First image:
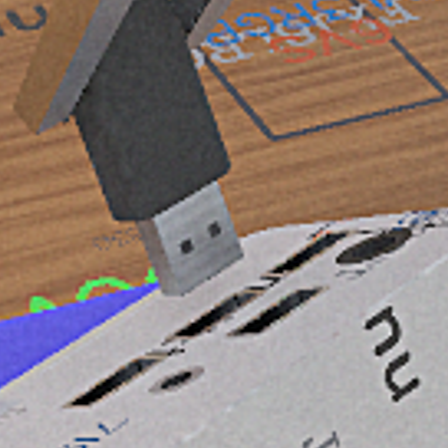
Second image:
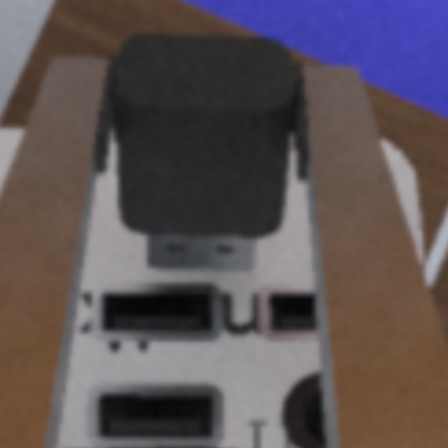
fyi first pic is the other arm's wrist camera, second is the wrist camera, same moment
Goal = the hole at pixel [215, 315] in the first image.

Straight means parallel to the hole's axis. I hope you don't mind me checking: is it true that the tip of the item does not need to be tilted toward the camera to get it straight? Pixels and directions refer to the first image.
No
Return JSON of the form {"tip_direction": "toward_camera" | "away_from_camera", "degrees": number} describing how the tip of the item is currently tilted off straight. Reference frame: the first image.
{"tip_direction": "away_from_camera", "degrees": 2}
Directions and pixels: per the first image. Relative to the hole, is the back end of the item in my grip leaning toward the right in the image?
Yes
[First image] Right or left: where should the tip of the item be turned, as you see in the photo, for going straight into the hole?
right
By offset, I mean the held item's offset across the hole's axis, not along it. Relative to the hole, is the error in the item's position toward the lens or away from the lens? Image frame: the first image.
Away from the lens
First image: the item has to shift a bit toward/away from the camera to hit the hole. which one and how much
toward, 7.3 mm
